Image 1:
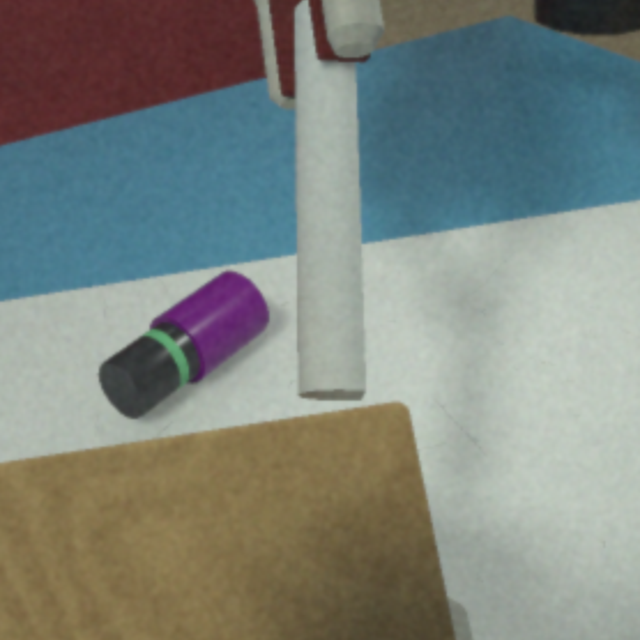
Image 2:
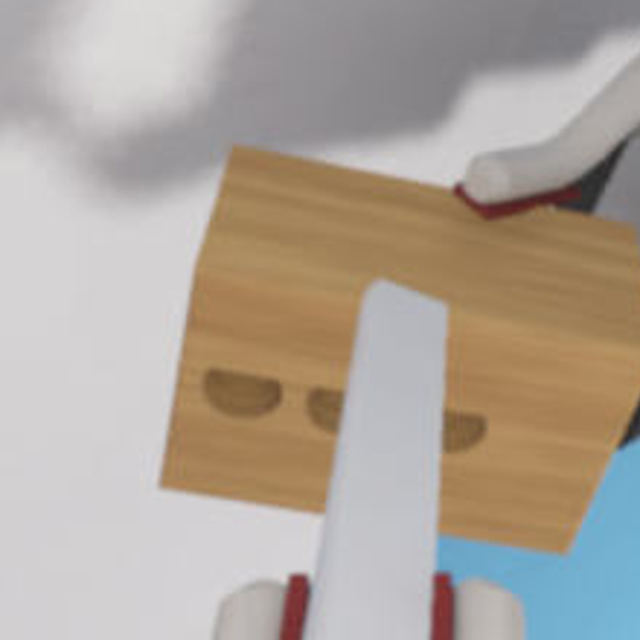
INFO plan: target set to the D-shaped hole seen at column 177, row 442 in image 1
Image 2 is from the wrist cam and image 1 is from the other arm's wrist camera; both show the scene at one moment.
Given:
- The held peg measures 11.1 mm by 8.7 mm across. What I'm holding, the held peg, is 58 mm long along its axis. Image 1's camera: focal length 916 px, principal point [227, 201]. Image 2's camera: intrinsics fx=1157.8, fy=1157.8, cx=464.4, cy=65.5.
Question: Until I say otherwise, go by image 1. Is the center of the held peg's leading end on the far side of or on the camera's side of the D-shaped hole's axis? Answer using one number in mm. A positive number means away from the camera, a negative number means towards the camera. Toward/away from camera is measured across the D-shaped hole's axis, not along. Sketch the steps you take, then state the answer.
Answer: Image 1: tip at [339, 395], D-shaped hole at [177, 442]
Image 2: tip at [404, 310], D-shaped hole at [446, 426]
Let g be the gap along the axis, d the offset away from image 1's camera, and s the offset to the right in image 1
s ≈ 20.9 mm
In image 1 it looks 2.7 mm out along the axis: 1.0 g - 0.03 d = 2.7
In image 2 it looks -5.9 mm across the axis (right is positive): -0.93 d + 0.36 s = -5.9
Solving: g = 3.1 mm, d = 14.4 mm
Final answer: 14.4

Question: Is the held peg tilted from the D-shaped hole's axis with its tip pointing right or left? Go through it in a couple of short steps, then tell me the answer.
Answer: Tip at [339, 395]
30 mm back along its center line: [334, 184]
If it were straight, that would be at [300, 182]
The difference has a component of 34.8 px right
At about 7.01 px/mm, that's 34.8 / 7.01 = 5.0 mm
Its rear end leans asin(5.0 / 30) = 10° that way, so its tip points left
Final answer: Left

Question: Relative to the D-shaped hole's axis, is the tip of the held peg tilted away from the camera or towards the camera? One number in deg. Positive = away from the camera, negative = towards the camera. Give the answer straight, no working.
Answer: -4

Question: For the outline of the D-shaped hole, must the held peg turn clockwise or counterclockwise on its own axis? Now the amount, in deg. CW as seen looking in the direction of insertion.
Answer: 10 degrees counterclockwise

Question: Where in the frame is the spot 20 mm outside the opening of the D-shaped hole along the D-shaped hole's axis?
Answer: [155, 276]

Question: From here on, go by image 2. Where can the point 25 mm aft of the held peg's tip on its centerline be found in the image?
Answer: [390, 435]

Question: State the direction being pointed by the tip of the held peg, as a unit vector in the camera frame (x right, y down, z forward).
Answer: [0.01, -0.35, 0.94]

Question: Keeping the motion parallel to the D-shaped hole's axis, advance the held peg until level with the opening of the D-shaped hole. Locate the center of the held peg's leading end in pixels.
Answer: [405, 294]

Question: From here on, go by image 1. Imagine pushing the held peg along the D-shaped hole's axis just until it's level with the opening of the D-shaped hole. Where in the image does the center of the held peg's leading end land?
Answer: [344, 418]
